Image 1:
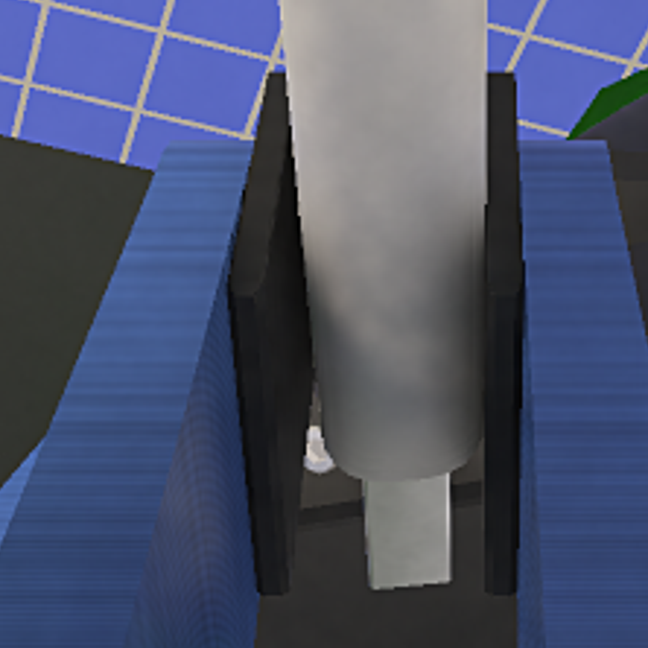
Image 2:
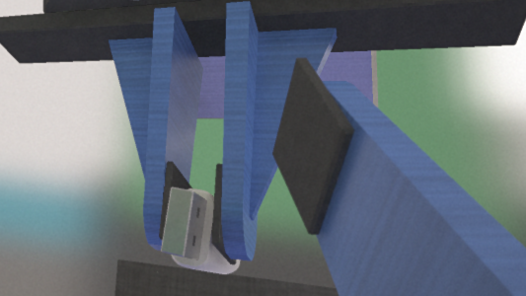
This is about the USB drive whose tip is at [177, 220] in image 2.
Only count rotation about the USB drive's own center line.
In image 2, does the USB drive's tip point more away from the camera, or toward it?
Toward

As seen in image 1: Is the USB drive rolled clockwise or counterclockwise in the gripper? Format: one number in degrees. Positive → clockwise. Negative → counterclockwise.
-6

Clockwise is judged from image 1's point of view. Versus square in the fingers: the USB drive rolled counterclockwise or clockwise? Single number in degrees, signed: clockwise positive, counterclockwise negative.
-6

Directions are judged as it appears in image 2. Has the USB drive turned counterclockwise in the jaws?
No
